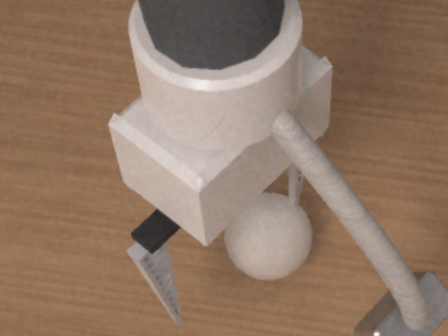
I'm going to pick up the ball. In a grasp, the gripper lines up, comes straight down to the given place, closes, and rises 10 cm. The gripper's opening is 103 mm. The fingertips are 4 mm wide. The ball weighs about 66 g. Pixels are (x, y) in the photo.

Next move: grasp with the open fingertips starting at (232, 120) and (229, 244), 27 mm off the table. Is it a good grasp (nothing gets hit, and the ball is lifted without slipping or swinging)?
No.
